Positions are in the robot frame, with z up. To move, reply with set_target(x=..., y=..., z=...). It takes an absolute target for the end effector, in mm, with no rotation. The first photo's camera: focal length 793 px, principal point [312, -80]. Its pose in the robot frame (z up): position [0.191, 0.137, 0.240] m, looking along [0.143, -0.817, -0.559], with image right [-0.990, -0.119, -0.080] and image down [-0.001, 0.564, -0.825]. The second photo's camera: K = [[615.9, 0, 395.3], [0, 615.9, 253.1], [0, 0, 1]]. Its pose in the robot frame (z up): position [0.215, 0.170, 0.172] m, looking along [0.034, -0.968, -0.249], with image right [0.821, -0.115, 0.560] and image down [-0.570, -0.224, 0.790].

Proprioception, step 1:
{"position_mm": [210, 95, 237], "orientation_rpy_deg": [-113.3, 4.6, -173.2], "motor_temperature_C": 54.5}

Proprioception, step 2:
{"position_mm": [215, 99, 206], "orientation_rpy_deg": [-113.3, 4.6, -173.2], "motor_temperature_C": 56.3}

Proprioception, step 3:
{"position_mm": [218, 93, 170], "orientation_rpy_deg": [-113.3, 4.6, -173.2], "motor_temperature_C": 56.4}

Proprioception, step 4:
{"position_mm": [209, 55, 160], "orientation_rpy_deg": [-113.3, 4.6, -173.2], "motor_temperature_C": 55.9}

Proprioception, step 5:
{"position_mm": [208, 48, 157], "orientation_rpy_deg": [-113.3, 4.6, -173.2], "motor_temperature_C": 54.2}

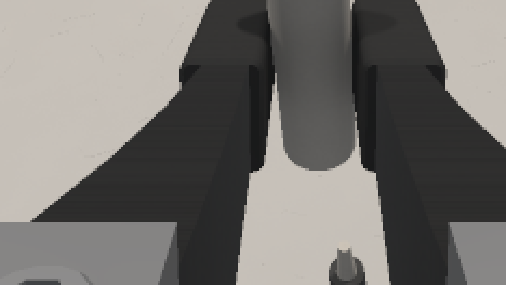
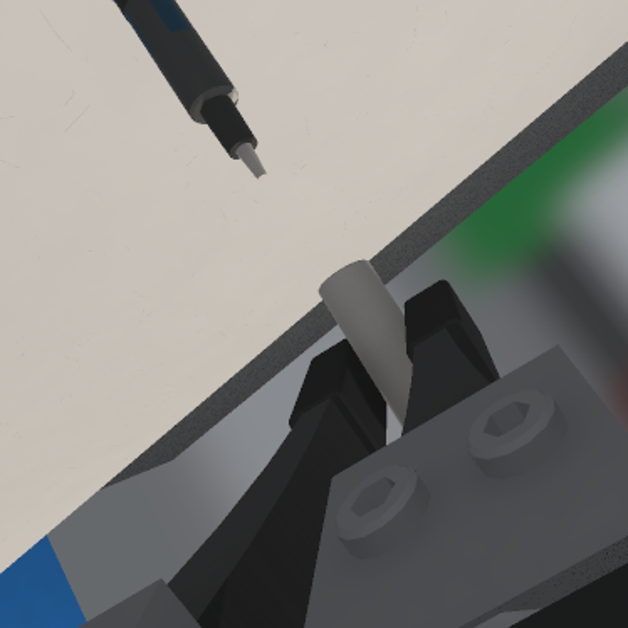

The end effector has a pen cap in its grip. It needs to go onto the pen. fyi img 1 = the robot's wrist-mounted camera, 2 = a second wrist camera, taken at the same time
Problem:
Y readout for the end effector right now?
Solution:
48 mm

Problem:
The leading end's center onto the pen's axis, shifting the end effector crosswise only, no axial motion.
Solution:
set_target(x=206, y=48, z=157)

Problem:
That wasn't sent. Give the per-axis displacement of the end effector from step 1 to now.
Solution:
[-2, -47, -80]
